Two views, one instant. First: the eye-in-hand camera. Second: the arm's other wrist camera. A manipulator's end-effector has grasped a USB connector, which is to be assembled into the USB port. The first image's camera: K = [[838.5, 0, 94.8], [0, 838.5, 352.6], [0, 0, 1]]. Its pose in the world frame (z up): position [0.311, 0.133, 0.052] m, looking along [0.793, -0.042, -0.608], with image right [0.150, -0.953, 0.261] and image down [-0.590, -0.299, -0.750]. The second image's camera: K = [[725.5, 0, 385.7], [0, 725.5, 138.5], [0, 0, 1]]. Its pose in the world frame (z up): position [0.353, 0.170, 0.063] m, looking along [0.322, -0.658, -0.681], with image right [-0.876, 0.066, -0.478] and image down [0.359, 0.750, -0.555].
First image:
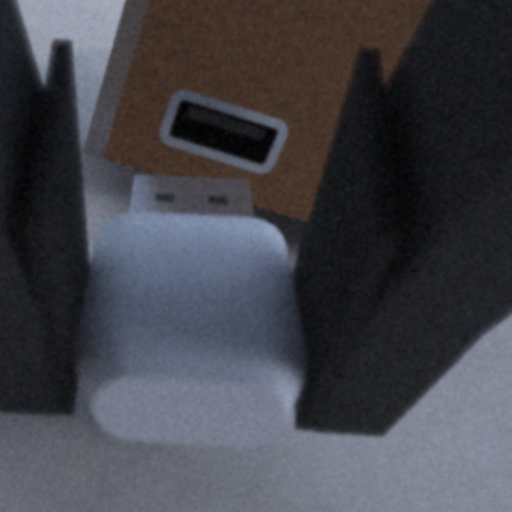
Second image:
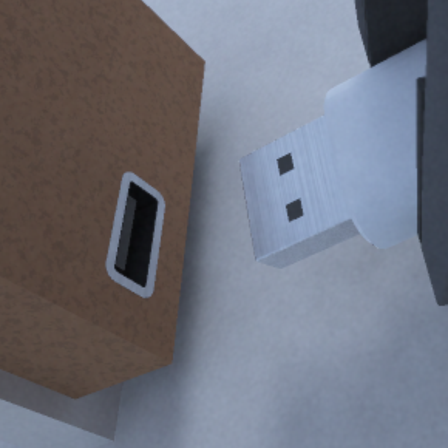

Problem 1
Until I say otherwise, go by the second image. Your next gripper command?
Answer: Tilt the USB connector's rear end 2° toward the bottom of the picture, pivoting on its leading end. Turn it 15° clockwise, as seen from its rear end. Shift the USB connector 3 mm toward the top of the picture and 1 mm to the far side. Then push it straight in.
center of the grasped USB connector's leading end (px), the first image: [189, 195]
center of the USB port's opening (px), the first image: [223, 132]
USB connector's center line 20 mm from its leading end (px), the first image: [189, 292]
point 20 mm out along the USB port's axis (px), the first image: [223, 209]
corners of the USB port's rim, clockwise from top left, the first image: [180, 98], [279, 129], [264, 165], [168, 135]
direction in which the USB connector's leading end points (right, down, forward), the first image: [0.09, -0.57, 0.81]
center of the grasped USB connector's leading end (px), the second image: [258, 213]
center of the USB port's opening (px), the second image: [137, 232]
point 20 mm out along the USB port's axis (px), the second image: [283, 167]
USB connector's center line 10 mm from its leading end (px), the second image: [337, 176]
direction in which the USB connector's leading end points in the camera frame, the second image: [-0.85, 0.42, 0.32]
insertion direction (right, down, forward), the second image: [-0.87, 0.38, 0.30]
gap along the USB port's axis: 16 mm
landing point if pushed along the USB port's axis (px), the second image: [144, 262]
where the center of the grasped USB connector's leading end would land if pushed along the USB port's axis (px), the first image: [193, 137]
